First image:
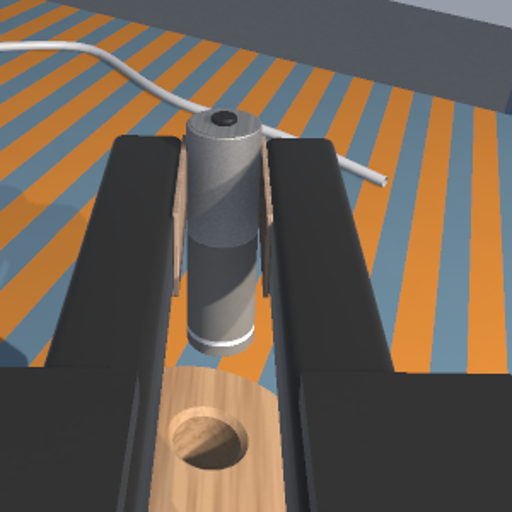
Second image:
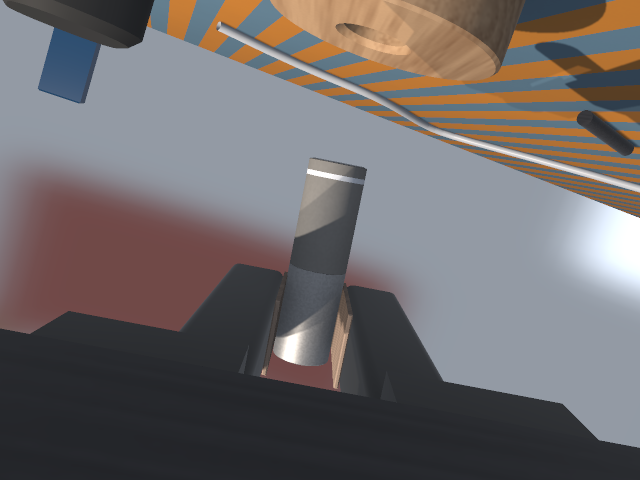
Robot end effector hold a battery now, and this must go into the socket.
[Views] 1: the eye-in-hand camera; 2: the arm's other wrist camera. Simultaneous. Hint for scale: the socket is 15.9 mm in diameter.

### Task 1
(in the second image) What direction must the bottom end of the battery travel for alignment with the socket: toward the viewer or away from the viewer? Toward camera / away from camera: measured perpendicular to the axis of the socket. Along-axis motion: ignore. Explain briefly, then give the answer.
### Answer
The second image: leading end at (338, 162), socket at (373, 39)
The first image: leading end at (220, 335), socket at (207, 437)
Let g be the gap along the axis, d the offset away from the second image's camera, and s the offset to the right in the second image
s ≈ 1.7 mm
In the second image it looks 29.1 mm out along the axis: 0.97 g + 0.23 d = 29.1
In the first image it looks 20.3 mm out along the axis: 0.71 g + 0.7 d - 0.1 s = 20.3
Solving: g = 30.4 mm, d = -1.6 mm
Answer: Away
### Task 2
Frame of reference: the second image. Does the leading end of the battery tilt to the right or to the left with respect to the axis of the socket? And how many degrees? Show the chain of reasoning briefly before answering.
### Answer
Leading end at (338, 162)
50 mm back along its center line: (300, 355)
If it were straight, that would be at (274, 349)
The difference has a component of 26.7 px to the right
At about 3.92 px/mm, that's 26.7 / 3.92 = 6.8 mm
Its rear end leans asin(6.8 / 50) = 8° that way, so its leading end points to the left
Answer: Left, 8°
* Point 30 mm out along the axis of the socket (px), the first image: (227, 333)
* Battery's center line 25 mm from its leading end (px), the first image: (222, 235)
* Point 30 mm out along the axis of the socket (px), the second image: (332, 159)
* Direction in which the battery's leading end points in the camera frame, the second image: [0.19, -0.97, -0.13]
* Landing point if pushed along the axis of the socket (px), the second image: (380, 41)
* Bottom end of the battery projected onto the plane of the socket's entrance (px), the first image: (200, 440)
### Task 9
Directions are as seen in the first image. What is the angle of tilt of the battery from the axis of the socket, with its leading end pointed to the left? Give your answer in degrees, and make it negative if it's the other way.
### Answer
-8
